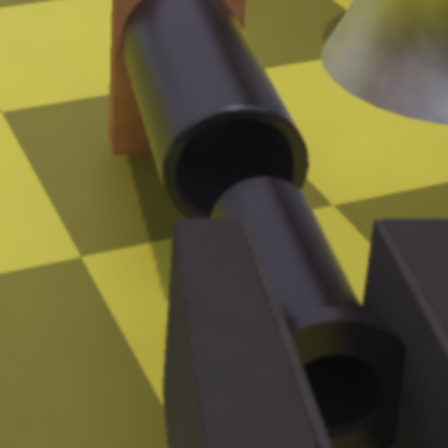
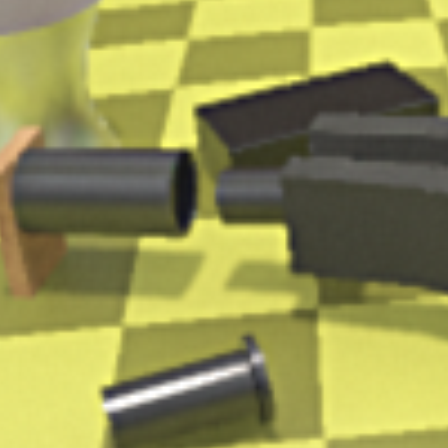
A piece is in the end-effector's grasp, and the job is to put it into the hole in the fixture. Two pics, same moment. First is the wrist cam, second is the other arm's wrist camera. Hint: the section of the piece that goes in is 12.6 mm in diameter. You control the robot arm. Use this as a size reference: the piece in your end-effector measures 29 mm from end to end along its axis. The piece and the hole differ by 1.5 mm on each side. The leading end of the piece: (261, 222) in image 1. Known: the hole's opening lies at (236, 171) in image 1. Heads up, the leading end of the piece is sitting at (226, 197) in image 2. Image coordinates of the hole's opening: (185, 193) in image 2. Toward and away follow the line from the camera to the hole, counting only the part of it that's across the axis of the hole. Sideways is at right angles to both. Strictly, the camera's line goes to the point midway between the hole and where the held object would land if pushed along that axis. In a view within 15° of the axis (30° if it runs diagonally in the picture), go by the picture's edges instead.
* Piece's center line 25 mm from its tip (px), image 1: (320, 363)
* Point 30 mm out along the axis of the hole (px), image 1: (307, 339)
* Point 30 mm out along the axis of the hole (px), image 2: (320, 197)
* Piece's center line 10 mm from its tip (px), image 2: (270, 196)
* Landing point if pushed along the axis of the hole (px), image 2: (187, 196)
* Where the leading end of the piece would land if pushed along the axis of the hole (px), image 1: (242, 179)
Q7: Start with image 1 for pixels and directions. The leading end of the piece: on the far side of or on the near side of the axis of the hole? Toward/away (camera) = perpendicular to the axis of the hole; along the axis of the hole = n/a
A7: Far side
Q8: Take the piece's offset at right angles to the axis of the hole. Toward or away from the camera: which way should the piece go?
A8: Toward the camera
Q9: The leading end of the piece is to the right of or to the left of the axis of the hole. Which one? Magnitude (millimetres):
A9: 0 mm
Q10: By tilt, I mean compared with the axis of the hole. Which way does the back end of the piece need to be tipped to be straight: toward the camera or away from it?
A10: The back end needs to be tipped away from the camera.
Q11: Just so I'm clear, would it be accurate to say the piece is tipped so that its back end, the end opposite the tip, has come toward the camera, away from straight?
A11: Yes
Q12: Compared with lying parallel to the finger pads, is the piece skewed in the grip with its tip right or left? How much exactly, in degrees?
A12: 0 degrees
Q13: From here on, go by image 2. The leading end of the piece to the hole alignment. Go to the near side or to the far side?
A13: Near side
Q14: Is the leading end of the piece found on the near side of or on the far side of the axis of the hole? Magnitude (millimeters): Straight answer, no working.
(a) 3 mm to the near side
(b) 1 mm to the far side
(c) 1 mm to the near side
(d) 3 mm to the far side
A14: b
